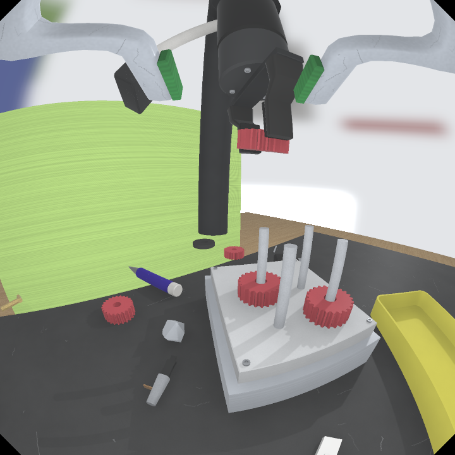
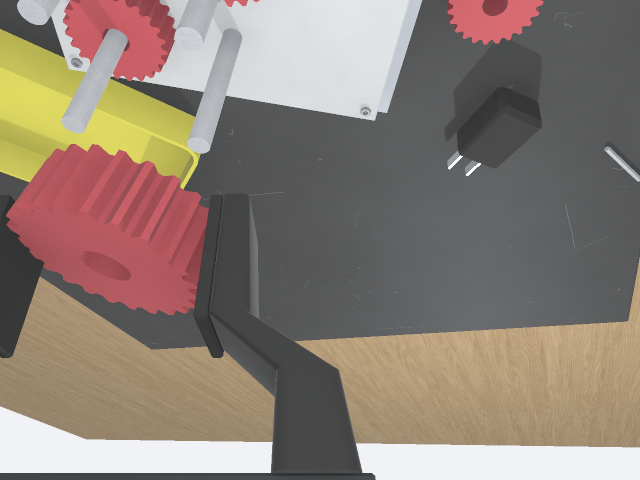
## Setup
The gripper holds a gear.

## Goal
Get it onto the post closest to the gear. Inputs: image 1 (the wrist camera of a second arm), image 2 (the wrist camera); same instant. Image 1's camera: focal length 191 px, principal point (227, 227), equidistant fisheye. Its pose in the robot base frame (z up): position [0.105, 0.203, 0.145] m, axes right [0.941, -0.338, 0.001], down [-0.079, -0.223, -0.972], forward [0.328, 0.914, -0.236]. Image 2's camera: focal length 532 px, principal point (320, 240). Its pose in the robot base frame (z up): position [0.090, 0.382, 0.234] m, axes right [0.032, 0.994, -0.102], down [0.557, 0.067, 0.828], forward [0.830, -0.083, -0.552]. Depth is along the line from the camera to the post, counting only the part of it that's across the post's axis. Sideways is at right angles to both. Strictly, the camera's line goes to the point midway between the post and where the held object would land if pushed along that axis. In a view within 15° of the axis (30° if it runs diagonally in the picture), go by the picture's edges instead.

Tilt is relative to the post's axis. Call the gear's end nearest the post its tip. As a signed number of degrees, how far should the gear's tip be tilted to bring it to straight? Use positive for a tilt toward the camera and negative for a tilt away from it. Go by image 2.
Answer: -5°
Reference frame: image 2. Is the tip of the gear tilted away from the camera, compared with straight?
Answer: No
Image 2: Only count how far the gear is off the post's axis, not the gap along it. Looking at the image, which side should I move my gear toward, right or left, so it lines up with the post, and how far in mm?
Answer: Left, 2.7 mm
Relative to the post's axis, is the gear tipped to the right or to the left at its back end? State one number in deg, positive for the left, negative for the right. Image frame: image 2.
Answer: 8
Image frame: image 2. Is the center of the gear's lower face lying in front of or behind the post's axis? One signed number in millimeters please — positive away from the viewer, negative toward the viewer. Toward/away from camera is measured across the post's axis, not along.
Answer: -2.6
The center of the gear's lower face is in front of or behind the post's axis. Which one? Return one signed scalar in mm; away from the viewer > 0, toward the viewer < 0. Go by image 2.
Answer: -2.6
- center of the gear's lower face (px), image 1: (262, 150)
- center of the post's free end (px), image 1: (264, 228)
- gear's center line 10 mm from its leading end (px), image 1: (263, 138)
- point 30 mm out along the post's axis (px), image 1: (265, 189)
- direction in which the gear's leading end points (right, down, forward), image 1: [-0.06, 0.92, 0.38]
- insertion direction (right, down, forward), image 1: [0.00, 0.97, 0.24]
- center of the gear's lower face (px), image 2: (137, 210)
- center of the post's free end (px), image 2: (188, 39)
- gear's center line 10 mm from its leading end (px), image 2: (115, 248)
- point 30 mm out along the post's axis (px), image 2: (160, 113)
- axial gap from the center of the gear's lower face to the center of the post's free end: 60.7 mm
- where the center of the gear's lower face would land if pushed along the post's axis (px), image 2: (200, 36)
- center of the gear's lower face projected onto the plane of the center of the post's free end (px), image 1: (261, 227)
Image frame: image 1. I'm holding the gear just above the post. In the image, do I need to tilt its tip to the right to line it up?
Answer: Yes
